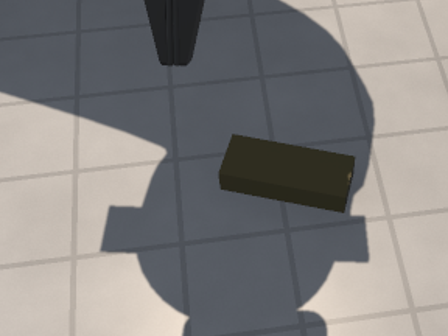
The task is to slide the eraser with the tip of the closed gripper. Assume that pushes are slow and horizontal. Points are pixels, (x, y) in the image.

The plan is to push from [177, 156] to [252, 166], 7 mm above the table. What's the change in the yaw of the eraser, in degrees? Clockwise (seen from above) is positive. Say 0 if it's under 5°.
0

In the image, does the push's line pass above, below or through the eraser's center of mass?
Through it

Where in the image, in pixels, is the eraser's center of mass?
[287, 173]

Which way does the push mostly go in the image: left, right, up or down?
right
